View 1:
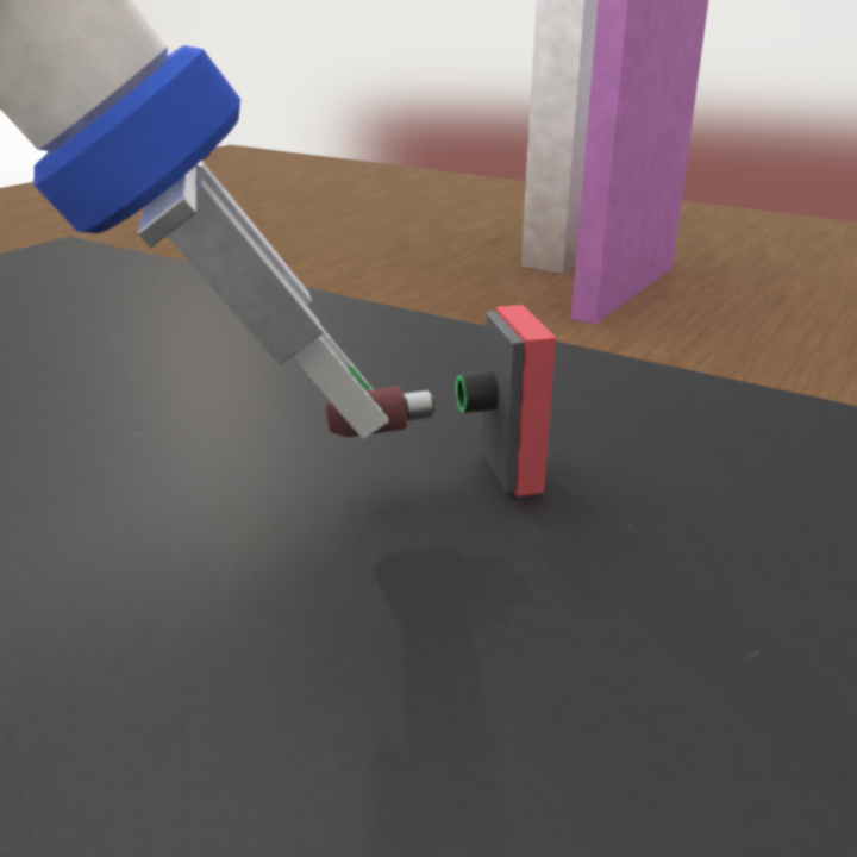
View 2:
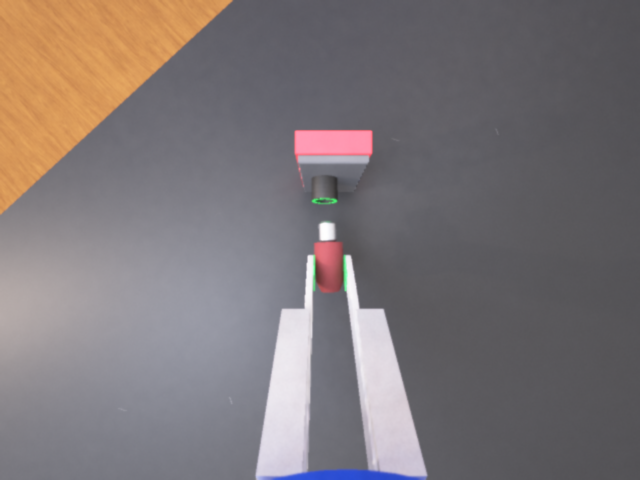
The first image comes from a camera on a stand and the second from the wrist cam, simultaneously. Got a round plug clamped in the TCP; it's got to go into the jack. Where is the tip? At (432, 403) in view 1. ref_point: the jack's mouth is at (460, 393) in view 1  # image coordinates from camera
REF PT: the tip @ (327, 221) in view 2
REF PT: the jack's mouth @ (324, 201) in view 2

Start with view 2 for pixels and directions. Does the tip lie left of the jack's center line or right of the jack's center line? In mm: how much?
Right, 1.9 mm
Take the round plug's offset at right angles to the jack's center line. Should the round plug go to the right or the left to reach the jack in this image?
The left
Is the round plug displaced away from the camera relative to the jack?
Yes
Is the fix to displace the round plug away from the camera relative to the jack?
No
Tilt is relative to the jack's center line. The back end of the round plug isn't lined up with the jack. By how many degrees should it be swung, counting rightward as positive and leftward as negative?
-2°
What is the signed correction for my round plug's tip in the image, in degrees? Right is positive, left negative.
2°
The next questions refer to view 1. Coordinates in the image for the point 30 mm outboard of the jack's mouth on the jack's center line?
(394, 399)
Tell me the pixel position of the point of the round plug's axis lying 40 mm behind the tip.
(343, 416)
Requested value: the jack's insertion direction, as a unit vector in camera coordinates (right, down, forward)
[0.97, -0.09, 0.21]
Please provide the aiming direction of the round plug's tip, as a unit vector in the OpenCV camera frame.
[0.96, -0.14, 0.23]
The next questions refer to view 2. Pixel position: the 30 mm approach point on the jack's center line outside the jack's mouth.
(324, 246)
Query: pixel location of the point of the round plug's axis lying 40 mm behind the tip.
(330, 281)
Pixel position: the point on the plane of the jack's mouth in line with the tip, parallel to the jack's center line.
(327, 201)
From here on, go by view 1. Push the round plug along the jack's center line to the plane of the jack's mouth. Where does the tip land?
(461, 401)
